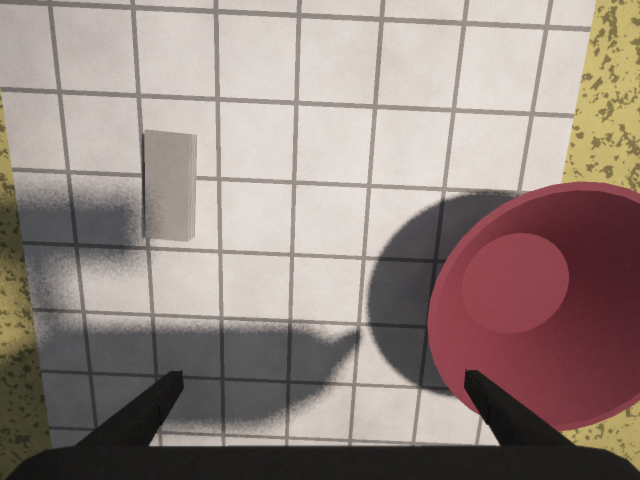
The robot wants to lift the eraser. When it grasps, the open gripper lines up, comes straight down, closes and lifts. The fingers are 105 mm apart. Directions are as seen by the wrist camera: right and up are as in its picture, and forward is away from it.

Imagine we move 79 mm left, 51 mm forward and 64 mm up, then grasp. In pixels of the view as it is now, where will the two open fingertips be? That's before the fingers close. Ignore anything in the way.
(66, 215) and (271, 214)

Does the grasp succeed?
Yes.

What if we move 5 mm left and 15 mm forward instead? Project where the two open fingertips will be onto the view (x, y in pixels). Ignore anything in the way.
(184, 365) and (437, 364)

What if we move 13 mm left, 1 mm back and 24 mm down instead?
(148, 443) and (431, 442)

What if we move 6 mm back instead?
(177, 384) and (470, 384)

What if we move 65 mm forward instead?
(226, 334) and (418, 334)

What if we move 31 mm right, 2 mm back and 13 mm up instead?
(265, 346) and (551, 345)

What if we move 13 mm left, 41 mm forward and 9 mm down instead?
(187, 366) and (404, 366)

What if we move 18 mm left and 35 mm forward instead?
(172, 351) and (396, 350)
